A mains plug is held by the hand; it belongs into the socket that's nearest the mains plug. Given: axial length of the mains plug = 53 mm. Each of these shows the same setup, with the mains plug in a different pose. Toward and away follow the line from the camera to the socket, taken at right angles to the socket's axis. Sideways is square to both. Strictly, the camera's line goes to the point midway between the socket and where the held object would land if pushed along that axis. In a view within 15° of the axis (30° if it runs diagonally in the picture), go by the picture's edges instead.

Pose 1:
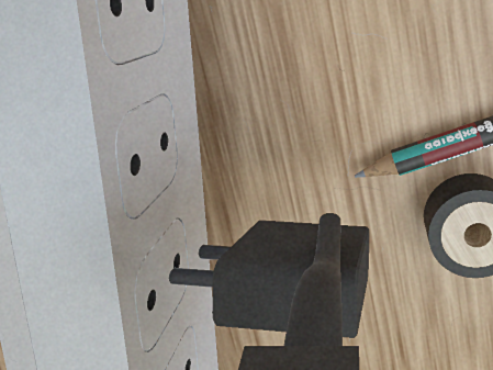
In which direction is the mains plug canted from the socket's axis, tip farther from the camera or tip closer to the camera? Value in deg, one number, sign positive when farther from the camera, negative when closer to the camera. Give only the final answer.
4
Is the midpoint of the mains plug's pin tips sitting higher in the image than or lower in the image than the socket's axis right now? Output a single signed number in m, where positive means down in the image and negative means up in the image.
-0.005
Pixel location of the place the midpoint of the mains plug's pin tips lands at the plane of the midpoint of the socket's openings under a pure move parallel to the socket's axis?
(160, 262)

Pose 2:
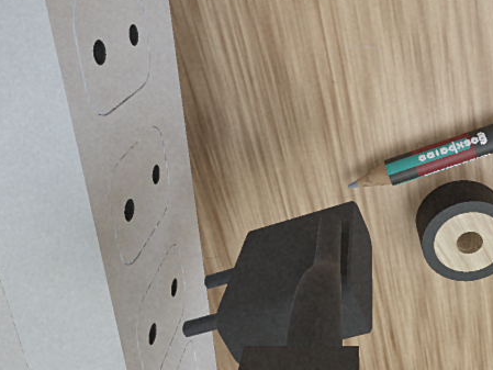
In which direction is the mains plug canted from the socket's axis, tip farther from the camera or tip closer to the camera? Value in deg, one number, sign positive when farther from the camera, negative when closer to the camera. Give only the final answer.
16
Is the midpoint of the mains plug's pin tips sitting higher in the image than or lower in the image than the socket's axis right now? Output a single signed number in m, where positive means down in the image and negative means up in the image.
-0.001
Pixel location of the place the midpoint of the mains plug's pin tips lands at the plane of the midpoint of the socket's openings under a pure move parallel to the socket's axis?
(161, 304)

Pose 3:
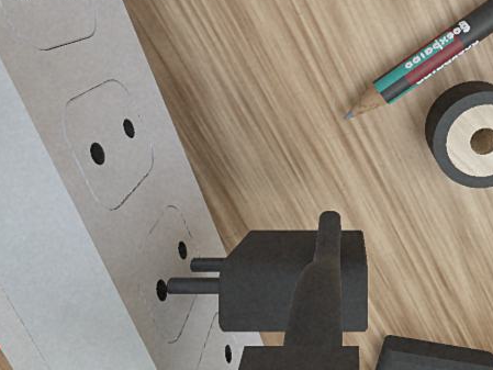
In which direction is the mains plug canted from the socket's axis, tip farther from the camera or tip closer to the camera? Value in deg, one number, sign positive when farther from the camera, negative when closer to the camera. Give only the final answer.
-6
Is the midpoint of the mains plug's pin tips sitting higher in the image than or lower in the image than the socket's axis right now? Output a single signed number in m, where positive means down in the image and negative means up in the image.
0.002
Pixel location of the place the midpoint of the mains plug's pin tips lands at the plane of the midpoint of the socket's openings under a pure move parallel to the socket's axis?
(173, 276)

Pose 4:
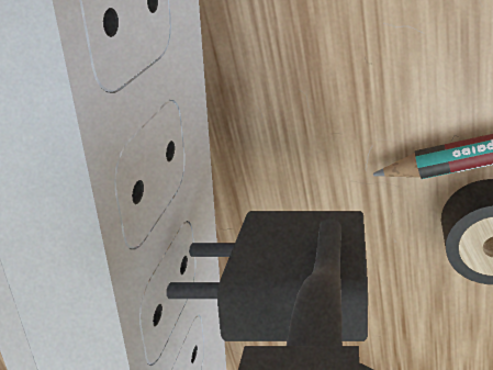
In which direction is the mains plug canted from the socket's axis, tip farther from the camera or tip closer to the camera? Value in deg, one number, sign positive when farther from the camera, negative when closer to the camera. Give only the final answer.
0
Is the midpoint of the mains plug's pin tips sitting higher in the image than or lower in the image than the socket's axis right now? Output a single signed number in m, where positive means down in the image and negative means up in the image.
-0.006
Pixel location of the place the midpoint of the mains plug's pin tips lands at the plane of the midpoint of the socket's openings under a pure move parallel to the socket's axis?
(169, 267)

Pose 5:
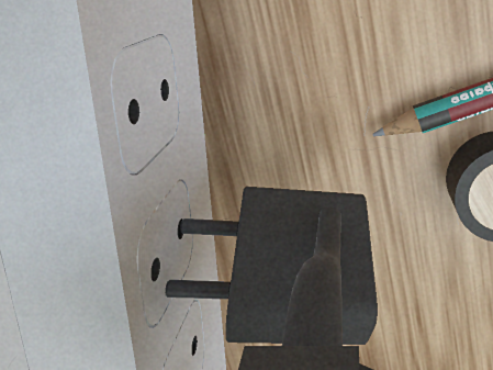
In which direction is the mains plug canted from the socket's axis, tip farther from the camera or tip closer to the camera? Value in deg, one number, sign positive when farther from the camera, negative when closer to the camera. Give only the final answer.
-10
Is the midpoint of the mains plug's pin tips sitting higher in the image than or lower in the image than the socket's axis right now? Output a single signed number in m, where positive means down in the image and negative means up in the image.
0.002
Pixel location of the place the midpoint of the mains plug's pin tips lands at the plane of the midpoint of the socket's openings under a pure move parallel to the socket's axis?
(170, 255)

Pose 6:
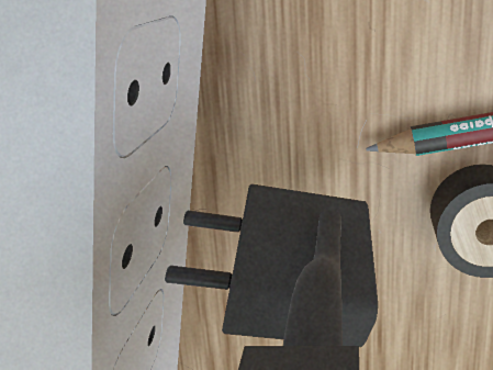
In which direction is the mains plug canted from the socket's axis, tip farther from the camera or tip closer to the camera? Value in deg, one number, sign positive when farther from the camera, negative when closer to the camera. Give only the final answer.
-8
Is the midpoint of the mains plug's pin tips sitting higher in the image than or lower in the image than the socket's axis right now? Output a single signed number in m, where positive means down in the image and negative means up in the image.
0.001
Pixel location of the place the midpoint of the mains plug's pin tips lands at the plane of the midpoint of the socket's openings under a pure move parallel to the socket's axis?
(149, 239)

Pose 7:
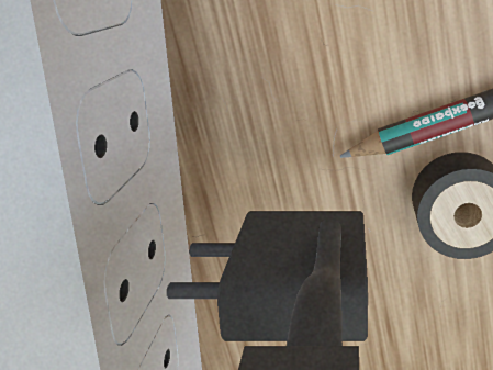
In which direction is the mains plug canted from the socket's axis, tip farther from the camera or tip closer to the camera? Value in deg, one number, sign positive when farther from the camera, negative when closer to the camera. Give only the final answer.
0
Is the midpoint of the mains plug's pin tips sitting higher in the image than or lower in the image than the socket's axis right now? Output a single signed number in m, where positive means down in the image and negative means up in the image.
0.000
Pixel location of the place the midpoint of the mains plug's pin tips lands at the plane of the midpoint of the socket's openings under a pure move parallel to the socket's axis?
(139, 268)

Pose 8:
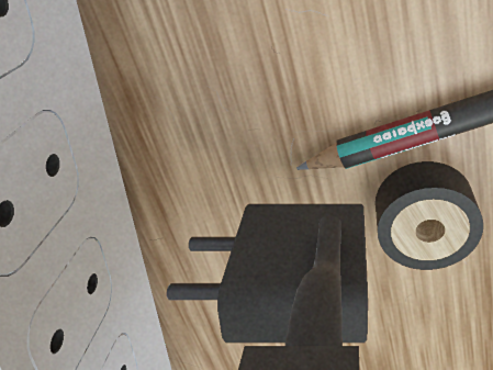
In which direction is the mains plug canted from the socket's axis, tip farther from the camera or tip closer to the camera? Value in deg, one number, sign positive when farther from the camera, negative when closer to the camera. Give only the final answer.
0
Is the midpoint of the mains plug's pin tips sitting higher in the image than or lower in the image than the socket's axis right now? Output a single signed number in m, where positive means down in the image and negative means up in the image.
-0.012
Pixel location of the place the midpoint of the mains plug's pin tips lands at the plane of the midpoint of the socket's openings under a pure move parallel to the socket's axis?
(86, 266)
